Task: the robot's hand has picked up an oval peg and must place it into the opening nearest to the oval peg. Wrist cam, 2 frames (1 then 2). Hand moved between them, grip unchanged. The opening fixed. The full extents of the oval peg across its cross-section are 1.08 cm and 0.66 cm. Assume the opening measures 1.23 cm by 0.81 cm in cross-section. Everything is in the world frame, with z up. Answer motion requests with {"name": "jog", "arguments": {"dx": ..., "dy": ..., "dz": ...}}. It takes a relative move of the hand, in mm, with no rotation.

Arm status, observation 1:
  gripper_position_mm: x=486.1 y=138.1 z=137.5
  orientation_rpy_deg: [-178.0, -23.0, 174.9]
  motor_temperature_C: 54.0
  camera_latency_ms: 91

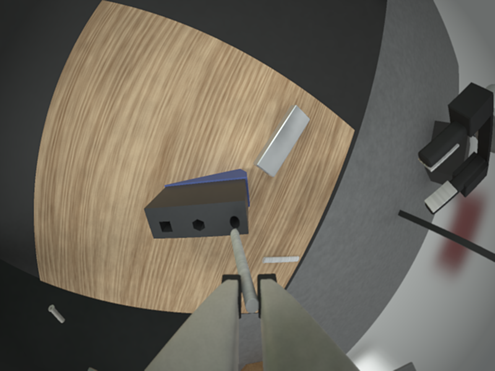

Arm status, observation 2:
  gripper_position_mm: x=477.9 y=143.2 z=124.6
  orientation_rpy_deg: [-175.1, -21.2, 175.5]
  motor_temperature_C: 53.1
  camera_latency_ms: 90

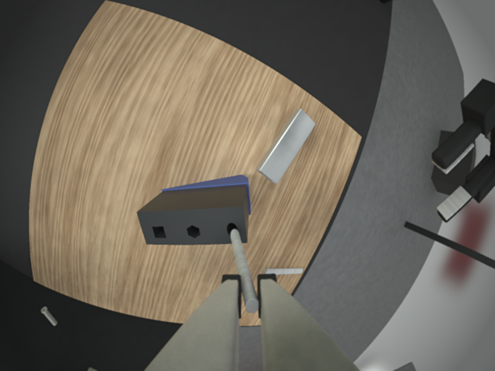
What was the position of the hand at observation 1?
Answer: x=486.1 y=138.1 z=137.5

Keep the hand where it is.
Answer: {"name": "jog", "arguments": {"dx": 0.0, "dy": 0.0, "dz": 0.0}}
